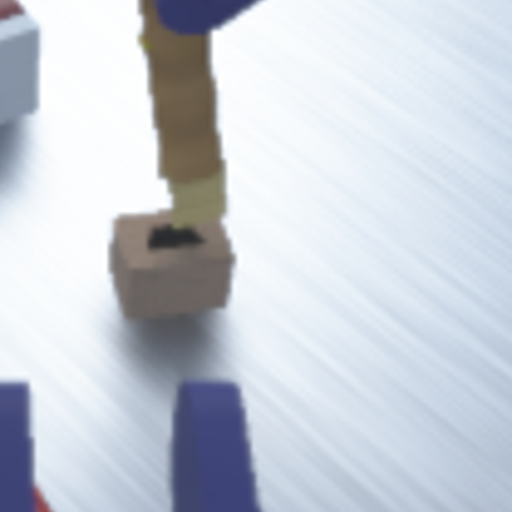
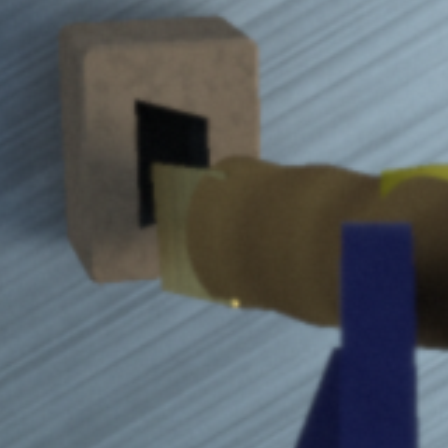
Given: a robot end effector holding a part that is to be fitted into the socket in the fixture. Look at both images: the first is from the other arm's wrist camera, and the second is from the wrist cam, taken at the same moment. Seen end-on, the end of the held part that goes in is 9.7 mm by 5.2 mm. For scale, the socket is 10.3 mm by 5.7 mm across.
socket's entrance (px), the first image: [173, 235]
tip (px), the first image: [197, 216]
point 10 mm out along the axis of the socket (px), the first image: [178, 190]
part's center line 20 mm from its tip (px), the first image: [184, 104]
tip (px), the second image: [185, 222]
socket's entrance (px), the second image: [173, 162]
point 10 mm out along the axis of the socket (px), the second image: [198, 191]
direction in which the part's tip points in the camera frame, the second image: [-0.52, -0.11, 0.84]
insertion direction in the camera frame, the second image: [-0.24, -0.27, 0.93]
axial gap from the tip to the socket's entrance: 4 mm
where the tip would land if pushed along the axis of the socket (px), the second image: [177, 212]
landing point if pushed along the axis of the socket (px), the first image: [195, 232]

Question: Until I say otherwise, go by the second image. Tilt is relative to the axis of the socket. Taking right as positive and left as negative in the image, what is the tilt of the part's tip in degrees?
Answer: -17.7°

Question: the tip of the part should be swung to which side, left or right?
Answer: right

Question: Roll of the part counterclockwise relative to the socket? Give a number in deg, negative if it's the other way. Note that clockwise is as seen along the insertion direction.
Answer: 0.0

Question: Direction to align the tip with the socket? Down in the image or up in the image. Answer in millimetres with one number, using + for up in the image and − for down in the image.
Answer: +4

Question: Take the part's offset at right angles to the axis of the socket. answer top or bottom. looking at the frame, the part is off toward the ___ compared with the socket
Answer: bottom

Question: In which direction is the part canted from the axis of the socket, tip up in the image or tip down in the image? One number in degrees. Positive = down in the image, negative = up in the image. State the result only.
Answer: +7.4

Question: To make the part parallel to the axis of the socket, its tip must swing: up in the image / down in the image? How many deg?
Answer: 7.4 deg up
